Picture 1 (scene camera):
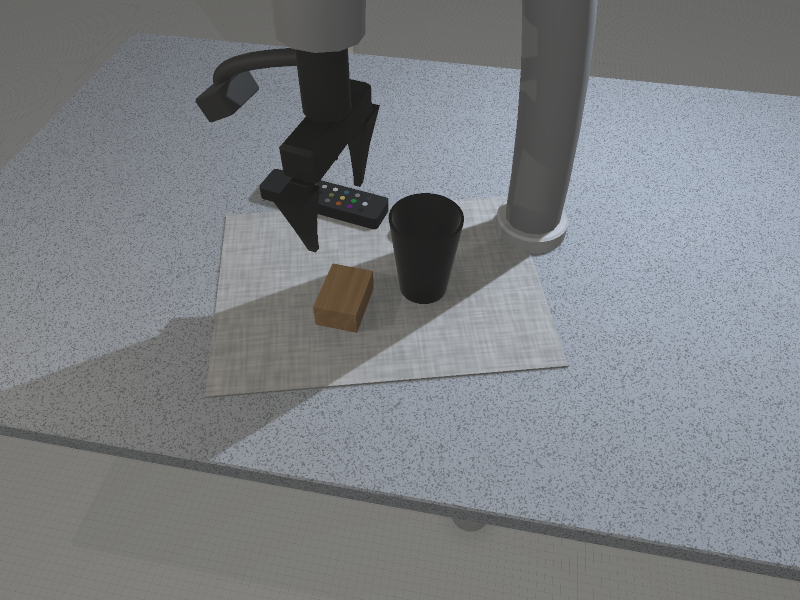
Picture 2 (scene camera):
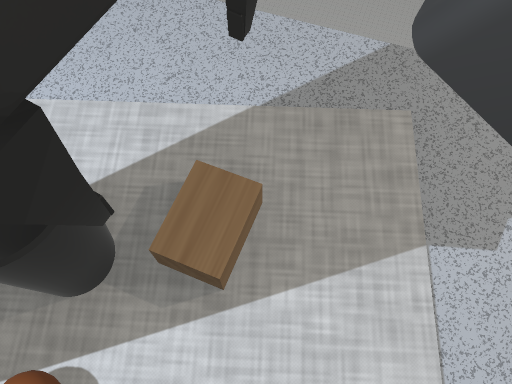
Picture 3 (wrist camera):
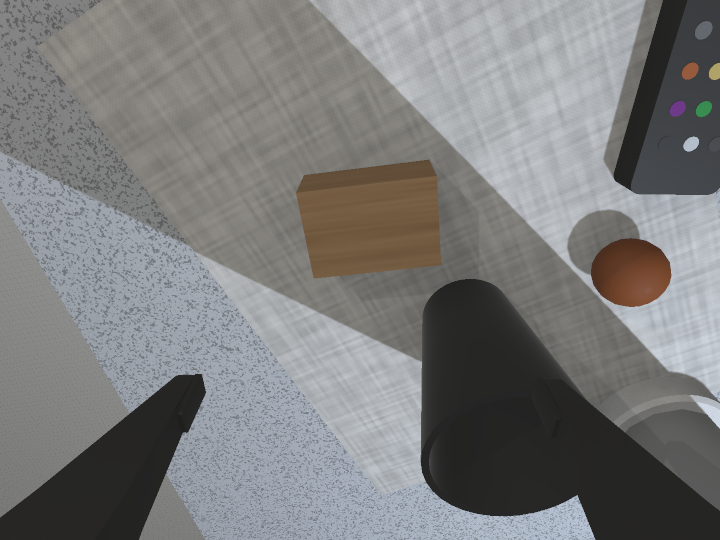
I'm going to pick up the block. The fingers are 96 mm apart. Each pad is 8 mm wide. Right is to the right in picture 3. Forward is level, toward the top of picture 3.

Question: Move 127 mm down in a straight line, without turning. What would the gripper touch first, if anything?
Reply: Nothing
